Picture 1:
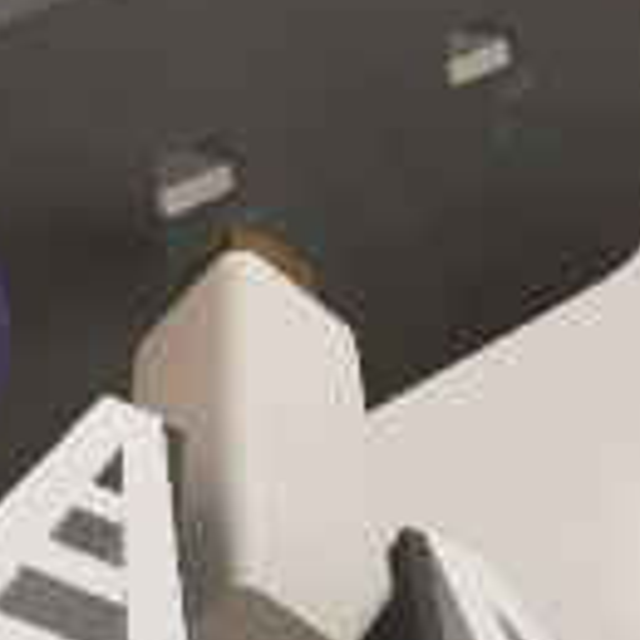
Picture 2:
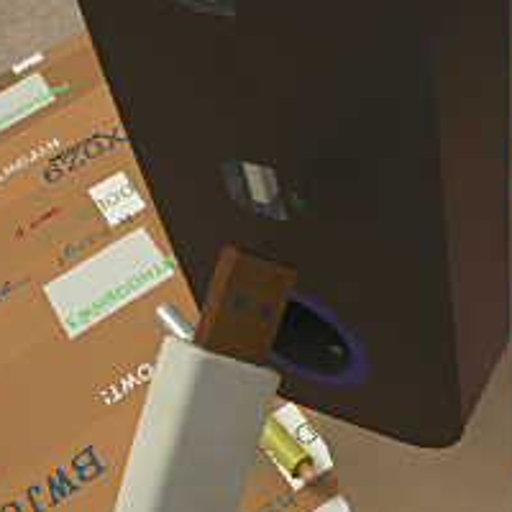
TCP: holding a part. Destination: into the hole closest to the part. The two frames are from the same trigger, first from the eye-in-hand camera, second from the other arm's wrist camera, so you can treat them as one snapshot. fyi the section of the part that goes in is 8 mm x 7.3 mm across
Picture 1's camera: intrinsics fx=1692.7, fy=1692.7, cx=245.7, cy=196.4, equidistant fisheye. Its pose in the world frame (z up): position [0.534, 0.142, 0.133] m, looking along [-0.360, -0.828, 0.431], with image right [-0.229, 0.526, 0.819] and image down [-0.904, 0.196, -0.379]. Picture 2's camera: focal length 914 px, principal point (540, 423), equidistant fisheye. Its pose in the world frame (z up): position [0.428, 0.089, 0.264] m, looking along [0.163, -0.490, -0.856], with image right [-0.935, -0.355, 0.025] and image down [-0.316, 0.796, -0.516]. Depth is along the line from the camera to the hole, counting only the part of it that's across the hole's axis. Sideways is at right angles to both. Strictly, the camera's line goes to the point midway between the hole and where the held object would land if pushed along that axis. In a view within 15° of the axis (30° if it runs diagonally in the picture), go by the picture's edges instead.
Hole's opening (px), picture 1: (203, 191)
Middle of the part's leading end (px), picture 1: (244, 279)
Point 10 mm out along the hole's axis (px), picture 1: (270, 217)
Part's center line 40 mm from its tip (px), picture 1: (249, 563)
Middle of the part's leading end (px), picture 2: (256, 255)
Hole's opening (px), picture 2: (252, 188)
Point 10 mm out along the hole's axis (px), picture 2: (207, 246)
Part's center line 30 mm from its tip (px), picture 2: (179, 497)
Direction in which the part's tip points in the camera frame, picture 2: [0.33, -0.94, -0.04]
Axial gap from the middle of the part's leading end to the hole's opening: 8 mm
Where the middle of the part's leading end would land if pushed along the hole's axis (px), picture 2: (289, 210)
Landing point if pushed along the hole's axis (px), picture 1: (194, 257)
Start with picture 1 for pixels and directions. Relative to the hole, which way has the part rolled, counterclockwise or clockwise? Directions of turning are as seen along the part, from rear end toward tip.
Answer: Counterclockwise
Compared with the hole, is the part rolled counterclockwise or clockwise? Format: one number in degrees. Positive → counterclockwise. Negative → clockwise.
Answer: 36
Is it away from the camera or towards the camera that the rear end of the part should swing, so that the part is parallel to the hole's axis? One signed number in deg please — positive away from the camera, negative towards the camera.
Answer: 25
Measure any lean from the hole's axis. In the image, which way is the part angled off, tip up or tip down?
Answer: Tip up
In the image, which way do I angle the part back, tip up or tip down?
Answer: Tip down
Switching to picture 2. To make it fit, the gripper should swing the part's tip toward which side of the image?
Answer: Right
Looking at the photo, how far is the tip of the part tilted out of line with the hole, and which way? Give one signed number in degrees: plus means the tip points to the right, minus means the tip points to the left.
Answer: -17°
